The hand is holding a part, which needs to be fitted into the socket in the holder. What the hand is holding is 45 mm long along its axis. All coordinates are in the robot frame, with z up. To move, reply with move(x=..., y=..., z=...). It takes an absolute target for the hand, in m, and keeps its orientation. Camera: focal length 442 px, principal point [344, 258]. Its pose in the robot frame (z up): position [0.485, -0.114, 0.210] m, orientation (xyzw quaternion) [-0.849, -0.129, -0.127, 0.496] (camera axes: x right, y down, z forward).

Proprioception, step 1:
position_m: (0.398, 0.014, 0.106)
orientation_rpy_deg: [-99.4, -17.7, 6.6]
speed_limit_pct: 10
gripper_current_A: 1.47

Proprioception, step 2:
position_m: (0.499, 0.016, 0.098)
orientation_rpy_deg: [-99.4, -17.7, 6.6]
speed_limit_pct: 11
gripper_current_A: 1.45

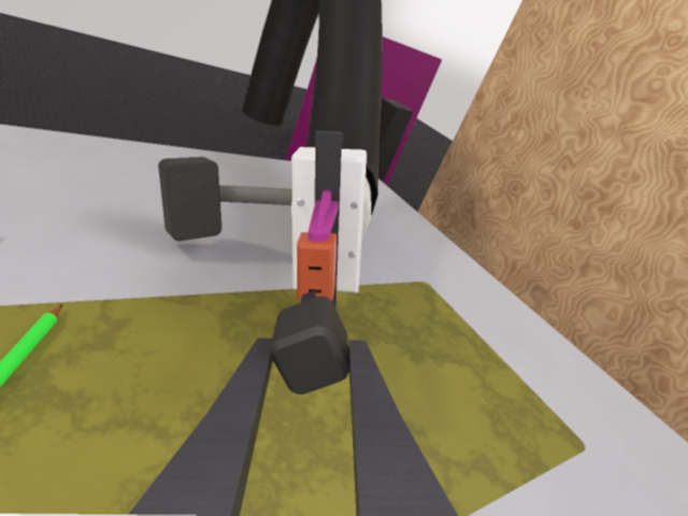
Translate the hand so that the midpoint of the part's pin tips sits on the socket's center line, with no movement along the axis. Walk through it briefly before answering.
Now at (0.499, 0.016, 0.098)
Move by (-0.002, 0.000, -0.001)
x: 0.499 - 0.002 = 0.497
y: 0.016 + 0.000 = 0.016
z: 0.098 - 0.001 = 0.097
So: move(x=0.497, y=0.016, z=0.097)

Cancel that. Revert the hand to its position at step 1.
move(x=0.398, y=0.014, z=0.106)

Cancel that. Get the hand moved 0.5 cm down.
move(x=0.499, y=0.016, z=0.093)
